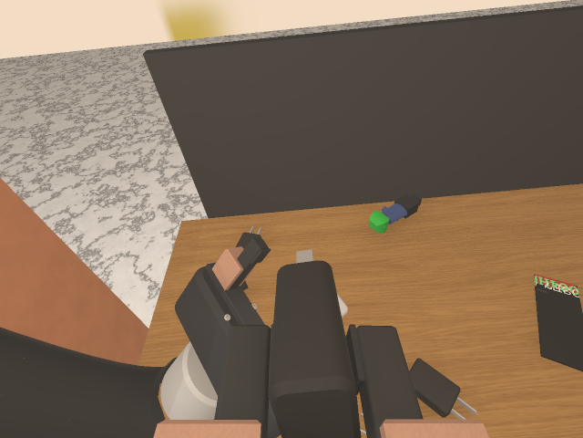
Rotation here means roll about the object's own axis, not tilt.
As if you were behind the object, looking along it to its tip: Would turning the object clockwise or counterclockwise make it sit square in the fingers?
clockwise
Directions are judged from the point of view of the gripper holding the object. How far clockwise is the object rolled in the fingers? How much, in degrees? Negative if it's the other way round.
-11
